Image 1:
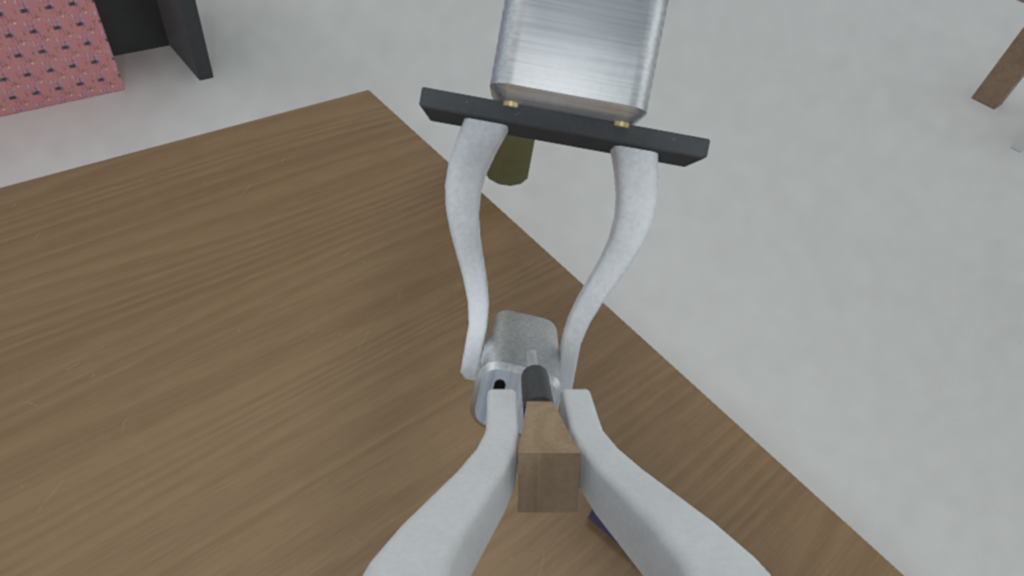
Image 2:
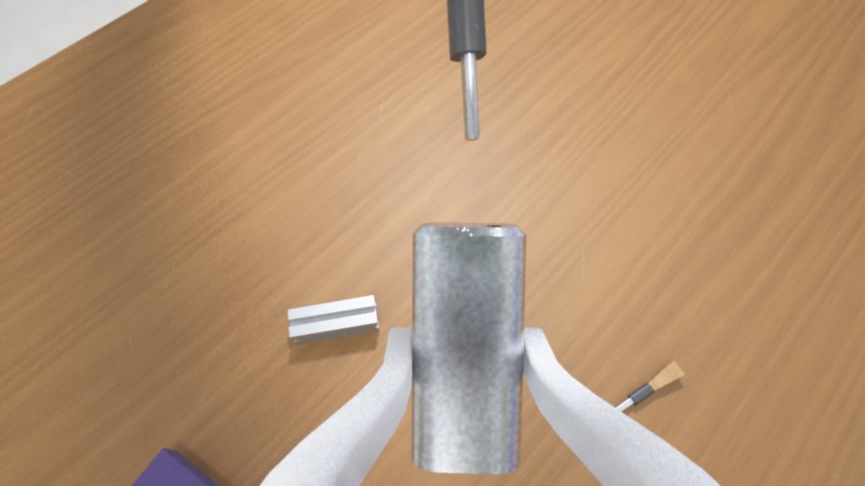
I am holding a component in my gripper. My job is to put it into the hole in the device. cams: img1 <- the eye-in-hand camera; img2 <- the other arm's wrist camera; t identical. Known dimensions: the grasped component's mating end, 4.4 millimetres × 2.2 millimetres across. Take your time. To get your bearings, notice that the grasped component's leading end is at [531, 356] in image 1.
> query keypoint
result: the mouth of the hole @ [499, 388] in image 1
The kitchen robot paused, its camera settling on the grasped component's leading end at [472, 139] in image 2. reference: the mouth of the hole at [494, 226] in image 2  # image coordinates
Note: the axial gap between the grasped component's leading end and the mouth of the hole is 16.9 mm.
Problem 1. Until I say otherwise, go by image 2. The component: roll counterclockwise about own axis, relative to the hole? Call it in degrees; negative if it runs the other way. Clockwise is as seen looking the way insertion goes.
12
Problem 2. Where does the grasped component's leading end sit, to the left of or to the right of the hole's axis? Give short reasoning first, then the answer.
Tip at [472, 139], hole at [494, 226]
Gap along the axis ≈ 16.9 mm
Pushed straight in, it lands at [470, 231]
Its miss has a component of 23.0 px left
Scale that way ≈ 4.94 px/mm
Offset = 23.0 / 4.94 = 4.7 mm
Answer: left
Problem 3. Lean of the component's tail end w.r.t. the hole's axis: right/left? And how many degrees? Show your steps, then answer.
Tip at [472, 139]
20 mm back along its center line: [466, 27]
If it were straight, that would be at [474, 27]
The difference has a component of 7.4 px left
At about 5.56 px/mm, that's 7.4 / 5.56 = 1.3 mm
Its tail end leans asin(1.3 / 20) = 4° that way, so its tip points right
Answer: left, 4°
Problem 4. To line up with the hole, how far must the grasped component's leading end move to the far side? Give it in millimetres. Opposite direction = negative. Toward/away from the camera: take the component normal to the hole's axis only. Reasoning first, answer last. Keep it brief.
Image 2: tip at [472, 139], hole at [494, 226]
Image 1: tip at [531, 356], hole at [499, 388]
Let g be the gap along the axis, d the offset away from image 2's camera, and s the offset to the right in image 2
s ≈ -4.7 mm
In image 2 it looks 15.8 mm out along the axis: 1.0 g + 0.06 d = 15.8
In image 1 it looks -9.0 mm out along the axis: 0.4 g + 0.91 d - 0.11 s = -9.0
Solving: g = 16.9 mm, d = -17.9 mm
Answer: 17.9
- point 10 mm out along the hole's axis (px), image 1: [496, 403]
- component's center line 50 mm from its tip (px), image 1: [545, 464]
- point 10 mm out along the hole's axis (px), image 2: [495, 180]
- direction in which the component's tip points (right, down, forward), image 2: [0.06, 0.99, 0.08]
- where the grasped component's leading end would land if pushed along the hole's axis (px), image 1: [532, 334]
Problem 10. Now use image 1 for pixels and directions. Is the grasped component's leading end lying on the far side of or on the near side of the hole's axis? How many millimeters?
near side, 16.8 mm
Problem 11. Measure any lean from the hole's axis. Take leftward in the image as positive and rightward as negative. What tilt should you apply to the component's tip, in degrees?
-4°
